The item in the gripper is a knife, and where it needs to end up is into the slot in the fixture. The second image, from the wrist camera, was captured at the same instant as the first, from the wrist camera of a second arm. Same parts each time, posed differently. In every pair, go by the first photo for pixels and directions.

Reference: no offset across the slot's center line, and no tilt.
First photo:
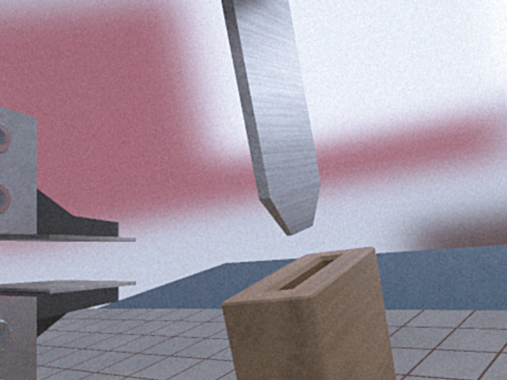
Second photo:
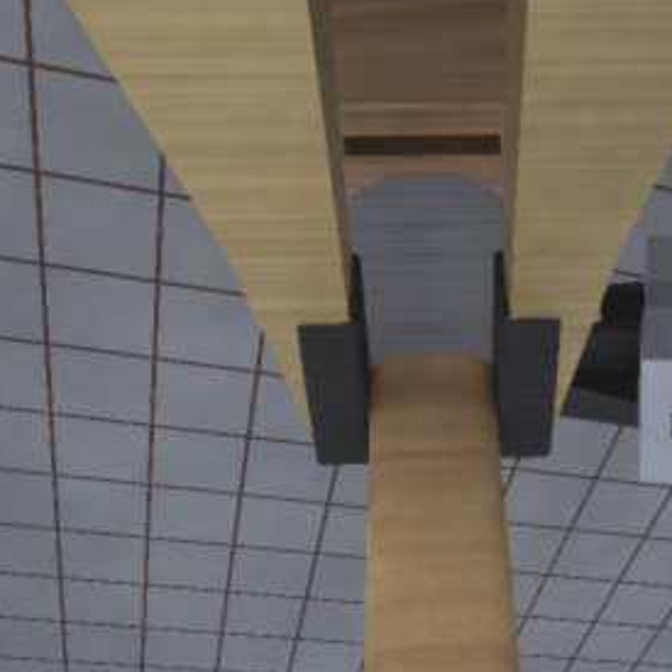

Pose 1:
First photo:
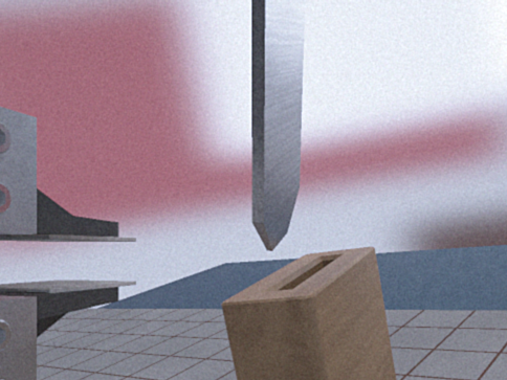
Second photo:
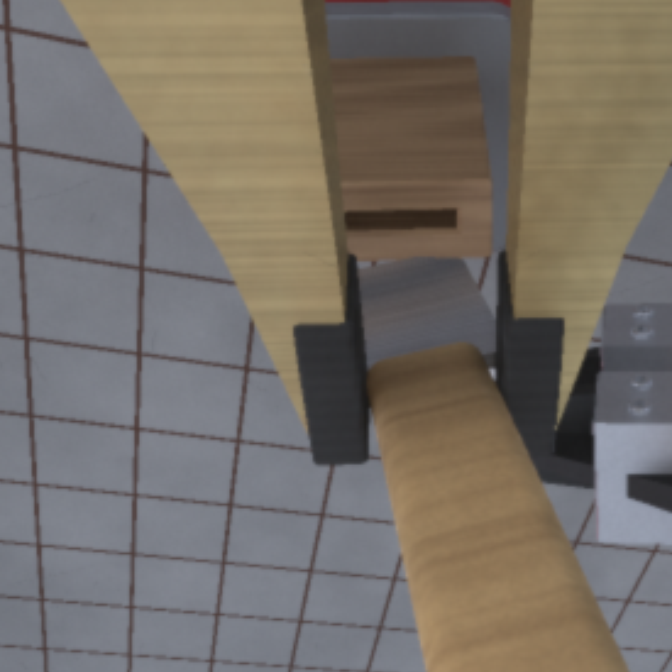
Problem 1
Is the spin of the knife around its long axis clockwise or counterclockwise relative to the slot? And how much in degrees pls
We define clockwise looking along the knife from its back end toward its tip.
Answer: 7 degrees counterclockwise
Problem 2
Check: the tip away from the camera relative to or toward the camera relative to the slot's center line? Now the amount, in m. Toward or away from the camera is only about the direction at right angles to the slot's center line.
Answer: 0.0013 m away
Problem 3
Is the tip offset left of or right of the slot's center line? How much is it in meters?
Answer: 0.0049 m left
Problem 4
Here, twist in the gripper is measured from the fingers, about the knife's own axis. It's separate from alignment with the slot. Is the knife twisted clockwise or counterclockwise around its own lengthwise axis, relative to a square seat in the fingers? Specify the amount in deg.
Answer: 9 degrees counterclockwise
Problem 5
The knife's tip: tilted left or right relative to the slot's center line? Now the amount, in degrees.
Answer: 11 degrees left
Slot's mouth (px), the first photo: (307, 270)
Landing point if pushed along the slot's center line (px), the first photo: (283, 273)
